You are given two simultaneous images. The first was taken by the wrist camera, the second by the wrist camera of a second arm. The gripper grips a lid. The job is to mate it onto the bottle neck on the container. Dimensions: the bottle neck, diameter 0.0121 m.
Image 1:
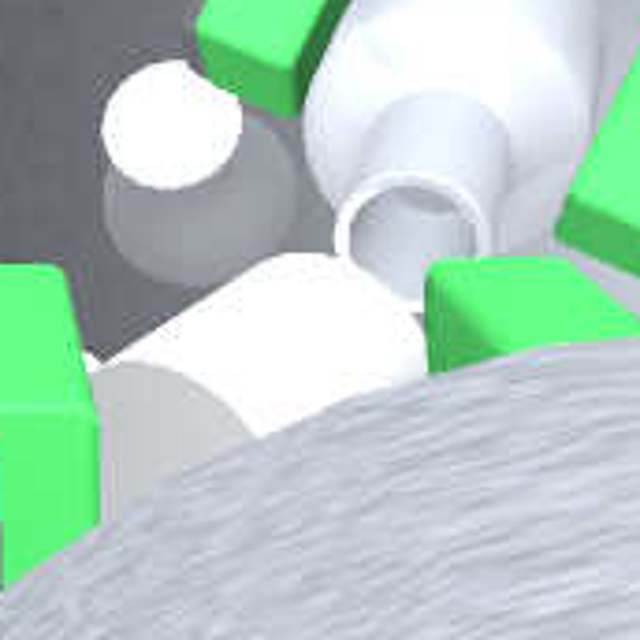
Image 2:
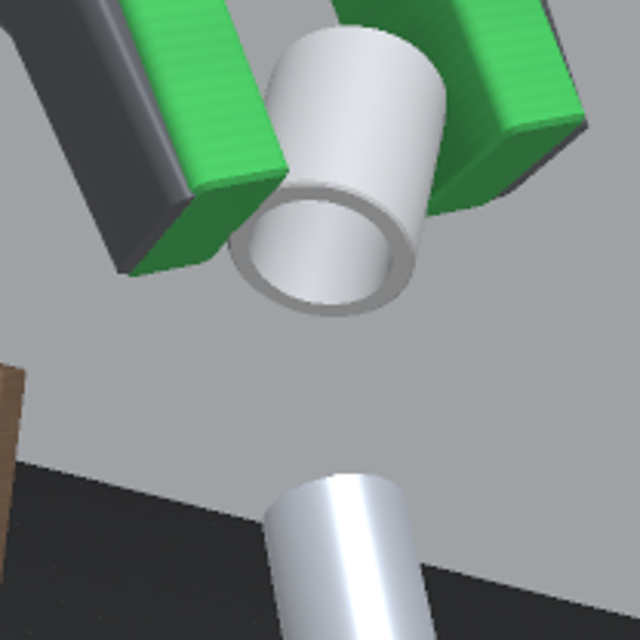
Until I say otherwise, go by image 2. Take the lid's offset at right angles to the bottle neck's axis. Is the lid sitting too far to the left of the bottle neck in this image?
No

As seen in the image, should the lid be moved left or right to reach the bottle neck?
Left

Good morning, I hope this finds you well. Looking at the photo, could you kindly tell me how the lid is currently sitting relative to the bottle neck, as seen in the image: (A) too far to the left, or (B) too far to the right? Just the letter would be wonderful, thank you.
B

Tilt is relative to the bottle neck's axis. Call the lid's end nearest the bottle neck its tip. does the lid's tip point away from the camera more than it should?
no

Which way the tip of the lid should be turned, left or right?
It should be turned to the right.

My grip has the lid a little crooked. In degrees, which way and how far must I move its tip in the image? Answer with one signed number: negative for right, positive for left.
-19°

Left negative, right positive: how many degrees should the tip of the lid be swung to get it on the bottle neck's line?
19°
